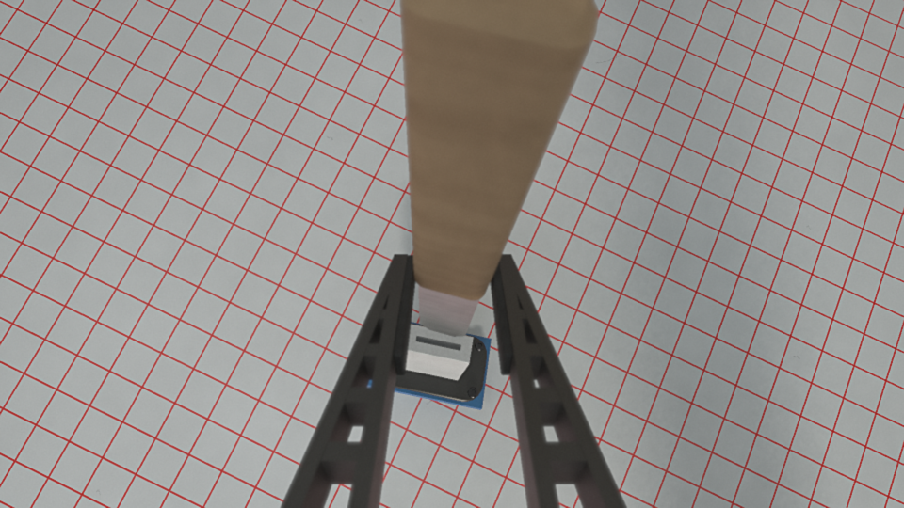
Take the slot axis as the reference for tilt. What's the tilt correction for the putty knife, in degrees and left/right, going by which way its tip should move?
2° left
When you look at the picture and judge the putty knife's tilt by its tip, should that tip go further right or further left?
The tip should go further left.
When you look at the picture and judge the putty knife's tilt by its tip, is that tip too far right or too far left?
The tip is too far right.
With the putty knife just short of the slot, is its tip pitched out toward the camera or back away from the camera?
Back away from the camera
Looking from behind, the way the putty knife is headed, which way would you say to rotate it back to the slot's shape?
Counterclockwise.
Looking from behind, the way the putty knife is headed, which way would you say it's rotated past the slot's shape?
Clockwise.
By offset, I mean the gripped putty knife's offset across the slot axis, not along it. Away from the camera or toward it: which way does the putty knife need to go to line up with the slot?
toward
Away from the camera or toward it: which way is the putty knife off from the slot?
away
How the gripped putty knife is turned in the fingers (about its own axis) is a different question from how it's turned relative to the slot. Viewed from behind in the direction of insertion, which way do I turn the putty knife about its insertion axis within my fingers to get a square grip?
Anticlockwise
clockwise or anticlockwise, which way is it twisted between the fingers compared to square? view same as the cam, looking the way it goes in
clockwise
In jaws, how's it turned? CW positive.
+14°
